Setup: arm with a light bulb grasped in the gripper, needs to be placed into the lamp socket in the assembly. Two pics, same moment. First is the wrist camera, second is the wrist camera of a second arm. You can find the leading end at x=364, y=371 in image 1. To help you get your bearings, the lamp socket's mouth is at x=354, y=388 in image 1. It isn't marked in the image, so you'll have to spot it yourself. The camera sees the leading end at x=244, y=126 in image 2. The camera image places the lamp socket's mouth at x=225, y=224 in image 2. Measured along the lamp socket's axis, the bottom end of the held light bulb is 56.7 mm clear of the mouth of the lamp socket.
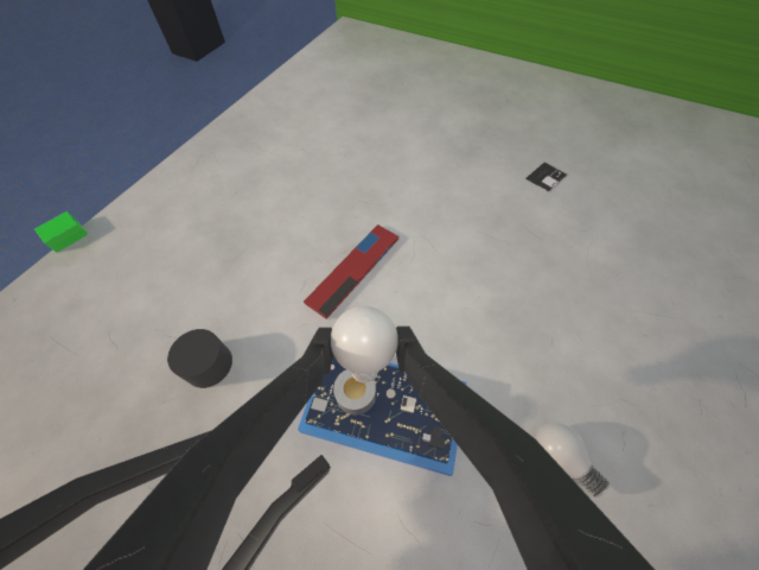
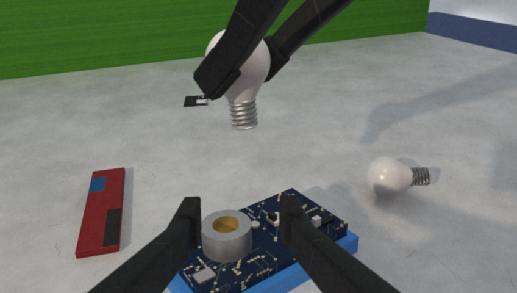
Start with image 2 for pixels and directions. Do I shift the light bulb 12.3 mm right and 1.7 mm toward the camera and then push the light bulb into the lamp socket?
Not yet. That move goes the wrong way. Swing the light bulb's top 3.4° right and 6.6° toward the camera, pivoting on its leading end. Shift the light bulb 12.3 mm left and 1.7 mm toward the camera. Then push it straight in.
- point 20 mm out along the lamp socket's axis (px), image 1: x=352, y=378
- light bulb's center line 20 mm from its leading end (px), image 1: x=364, y=352
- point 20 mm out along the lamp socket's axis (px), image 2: x=223, y=193
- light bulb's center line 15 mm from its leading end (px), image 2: x=241, y=96
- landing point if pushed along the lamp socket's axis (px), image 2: x=248, y=220
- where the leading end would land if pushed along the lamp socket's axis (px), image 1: x=369, y=399
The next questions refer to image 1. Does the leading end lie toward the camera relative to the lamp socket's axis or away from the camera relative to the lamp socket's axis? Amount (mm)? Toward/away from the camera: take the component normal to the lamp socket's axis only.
9.7 mm toward
